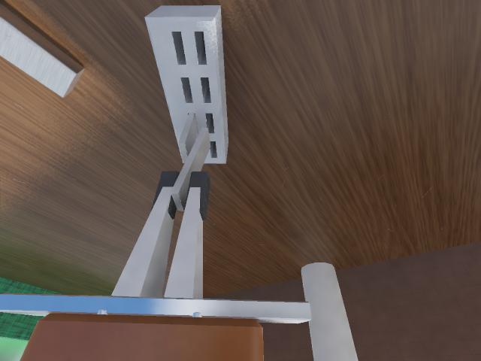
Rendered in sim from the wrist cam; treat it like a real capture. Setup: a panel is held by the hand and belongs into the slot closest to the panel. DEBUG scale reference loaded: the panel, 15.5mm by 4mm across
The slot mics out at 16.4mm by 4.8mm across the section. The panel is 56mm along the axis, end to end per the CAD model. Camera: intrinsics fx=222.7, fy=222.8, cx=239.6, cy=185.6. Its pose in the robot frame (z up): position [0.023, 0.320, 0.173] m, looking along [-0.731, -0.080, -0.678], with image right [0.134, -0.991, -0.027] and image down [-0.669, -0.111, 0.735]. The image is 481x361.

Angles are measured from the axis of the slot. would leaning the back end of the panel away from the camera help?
no
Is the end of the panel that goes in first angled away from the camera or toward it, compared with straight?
toward
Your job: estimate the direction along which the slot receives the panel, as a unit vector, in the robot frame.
[0.00, 0.00, -1.00]
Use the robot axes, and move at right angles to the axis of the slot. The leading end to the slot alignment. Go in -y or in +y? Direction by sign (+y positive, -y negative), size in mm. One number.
-1
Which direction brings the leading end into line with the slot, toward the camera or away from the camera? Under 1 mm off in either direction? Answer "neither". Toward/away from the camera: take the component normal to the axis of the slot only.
Toward
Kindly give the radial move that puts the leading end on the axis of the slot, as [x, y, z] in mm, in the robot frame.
[2.2, -0.6, 0.0]
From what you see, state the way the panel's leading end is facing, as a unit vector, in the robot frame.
[0.05, -0.14, -0.99]
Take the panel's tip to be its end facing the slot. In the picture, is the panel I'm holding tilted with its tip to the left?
No
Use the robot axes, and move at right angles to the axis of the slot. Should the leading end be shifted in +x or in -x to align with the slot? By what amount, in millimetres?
2 mm +x
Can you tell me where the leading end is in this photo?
(206, 137)
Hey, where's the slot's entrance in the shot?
(210, 123)
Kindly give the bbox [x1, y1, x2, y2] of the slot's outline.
[205, 113, 214, 133]
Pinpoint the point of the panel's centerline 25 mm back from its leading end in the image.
(195, 161)
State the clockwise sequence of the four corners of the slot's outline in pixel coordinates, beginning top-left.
(205, 113), (212, 113), (214, 133), (208, 133)
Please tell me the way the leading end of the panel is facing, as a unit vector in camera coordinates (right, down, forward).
[0.17, -0.74, 0.65]
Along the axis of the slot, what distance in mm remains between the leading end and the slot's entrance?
13 mm
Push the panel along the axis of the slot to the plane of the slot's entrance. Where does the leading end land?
(209, 126)
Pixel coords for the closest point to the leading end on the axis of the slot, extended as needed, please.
(207, 134)
